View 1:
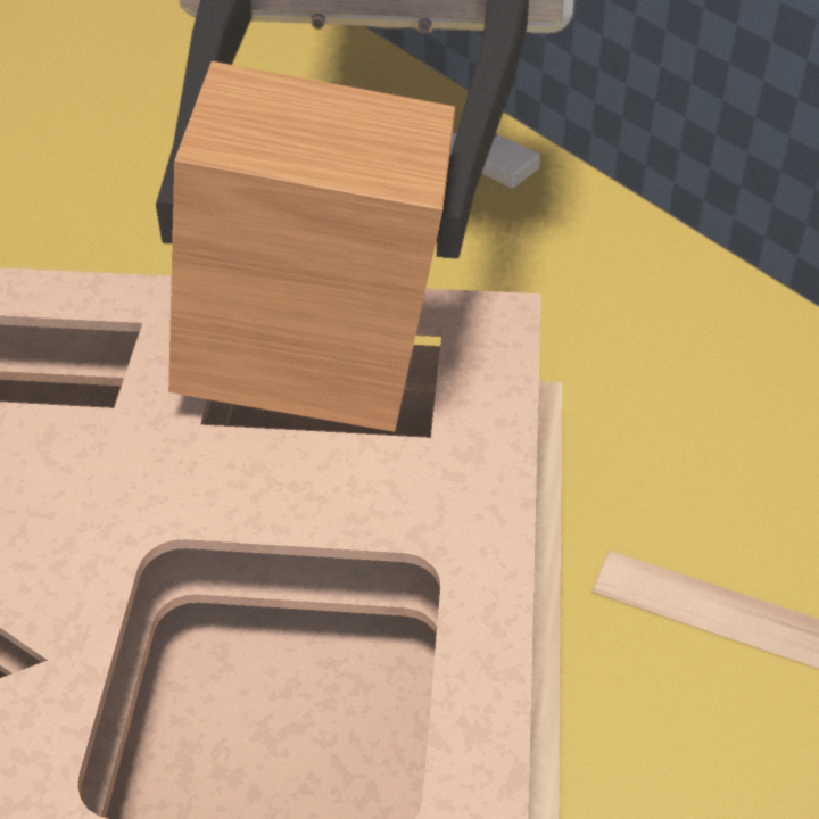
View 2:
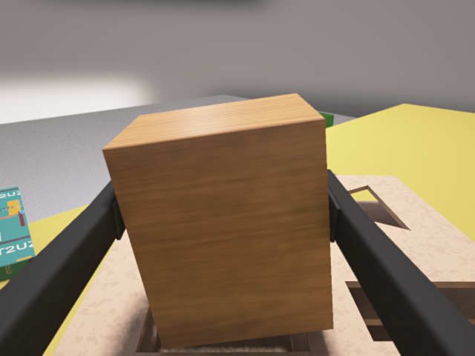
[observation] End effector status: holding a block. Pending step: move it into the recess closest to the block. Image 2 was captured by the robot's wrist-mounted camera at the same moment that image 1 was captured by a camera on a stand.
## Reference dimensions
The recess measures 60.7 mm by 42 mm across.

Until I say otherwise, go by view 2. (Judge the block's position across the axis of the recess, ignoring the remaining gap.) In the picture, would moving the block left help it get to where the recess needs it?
Yes
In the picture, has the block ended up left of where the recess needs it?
No
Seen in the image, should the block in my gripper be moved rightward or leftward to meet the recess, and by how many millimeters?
Leftward, 8.3 mm
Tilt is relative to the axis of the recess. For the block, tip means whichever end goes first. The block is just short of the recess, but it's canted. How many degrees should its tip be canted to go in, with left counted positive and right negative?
+9°
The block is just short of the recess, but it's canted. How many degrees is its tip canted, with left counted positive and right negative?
-9°
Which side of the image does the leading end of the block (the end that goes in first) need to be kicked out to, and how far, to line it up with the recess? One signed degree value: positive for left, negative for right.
9°
